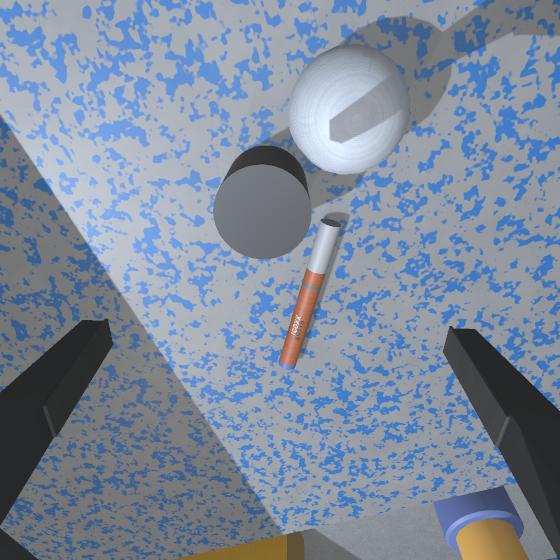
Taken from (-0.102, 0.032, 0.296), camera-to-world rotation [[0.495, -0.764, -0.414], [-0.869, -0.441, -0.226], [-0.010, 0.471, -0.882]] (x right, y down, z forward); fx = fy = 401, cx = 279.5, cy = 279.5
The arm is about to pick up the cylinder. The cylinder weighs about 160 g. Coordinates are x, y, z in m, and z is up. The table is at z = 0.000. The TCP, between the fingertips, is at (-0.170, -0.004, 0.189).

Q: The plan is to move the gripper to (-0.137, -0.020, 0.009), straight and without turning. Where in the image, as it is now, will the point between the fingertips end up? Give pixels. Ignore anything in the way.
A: (323, 158)

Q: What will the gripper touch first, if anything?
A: The cylinder
